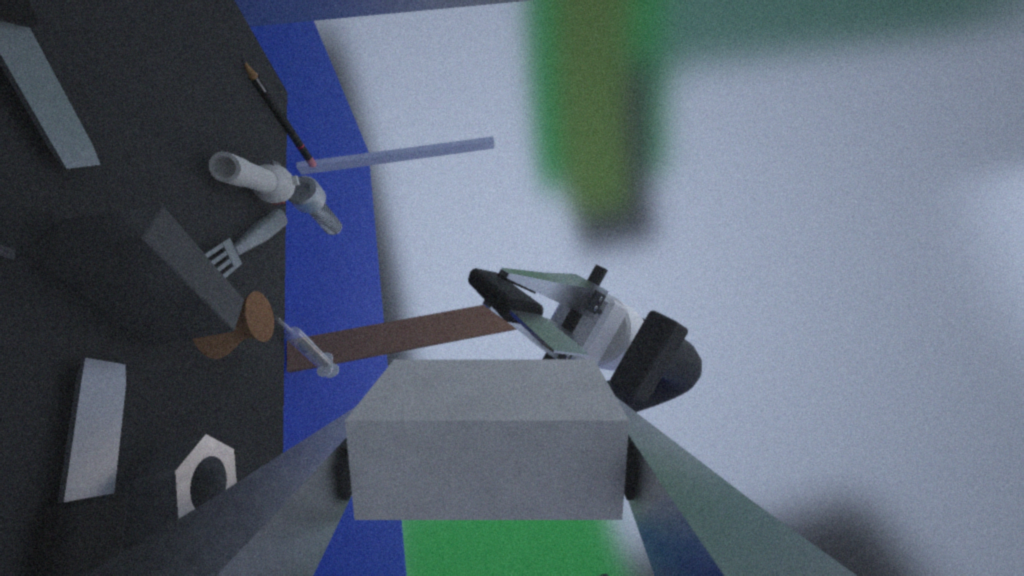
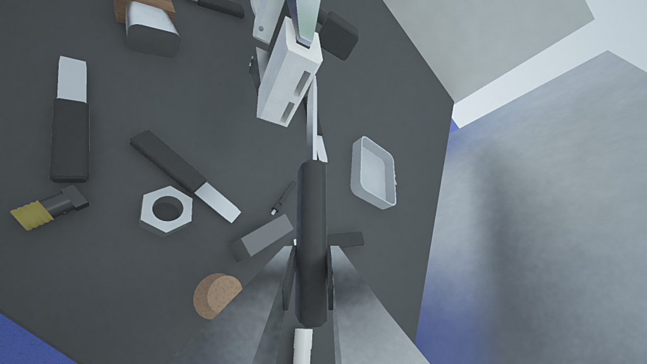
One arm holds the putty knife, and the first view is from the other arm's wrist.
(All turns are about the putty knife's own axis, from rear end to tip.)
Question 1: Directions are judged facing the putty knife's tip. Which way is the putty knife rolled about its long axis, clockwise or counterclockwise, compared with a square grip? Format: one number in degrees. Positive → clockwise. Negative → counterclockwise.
-14
